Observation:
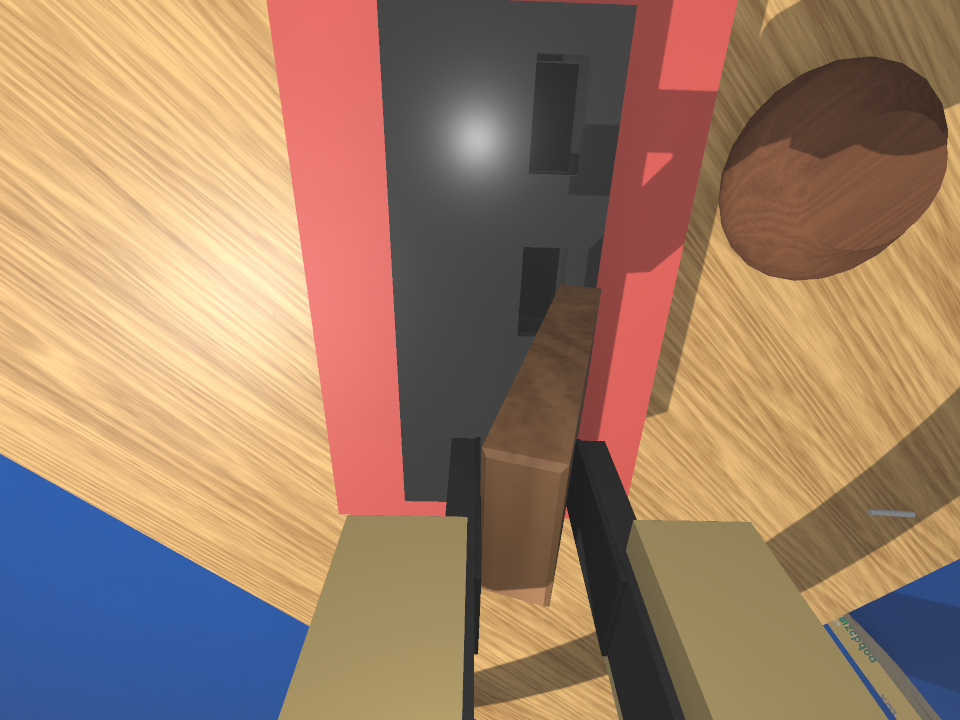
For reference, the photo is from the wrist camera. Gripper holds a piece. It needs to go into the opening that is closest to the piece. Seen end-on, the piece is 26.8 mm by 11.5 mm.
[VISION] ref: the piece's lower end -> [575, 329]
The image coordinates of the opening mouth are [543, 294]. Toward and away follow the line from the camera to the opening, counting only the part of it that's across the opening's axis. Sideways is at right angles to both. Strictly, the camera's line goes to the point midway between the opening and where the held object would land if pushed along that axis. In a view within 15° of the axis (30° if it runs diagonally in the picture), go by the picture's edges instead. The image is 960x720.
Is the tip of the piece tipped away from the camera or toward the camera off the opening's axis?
away
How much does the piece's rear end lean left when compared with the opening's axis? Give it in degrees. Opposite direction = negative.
14
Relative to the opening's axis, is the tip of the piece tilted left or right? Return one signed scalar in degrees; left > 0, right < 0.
-14
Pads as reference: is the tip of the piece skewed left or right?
right
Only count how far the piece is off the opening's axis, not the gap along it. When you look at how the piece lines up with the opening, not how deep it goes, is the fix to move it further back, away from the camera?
No
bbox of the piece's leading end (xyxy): [554, 286, 598, 369]
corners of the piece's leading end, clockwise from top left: [563, 286], [598, 290], [586, 369], [554, 364]
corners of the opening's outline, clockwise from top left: [523, 247], [571, 248], [561, 337], [517, 336]
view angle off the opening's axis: 19°
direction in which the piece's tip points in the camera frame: [0.28, -0.41, 0.87]
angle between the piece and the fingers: 17°
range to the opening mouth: 15.3 cm
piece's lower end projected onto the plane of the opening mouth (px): [564, 308]
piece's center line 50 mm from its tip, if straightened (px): [624, 423]
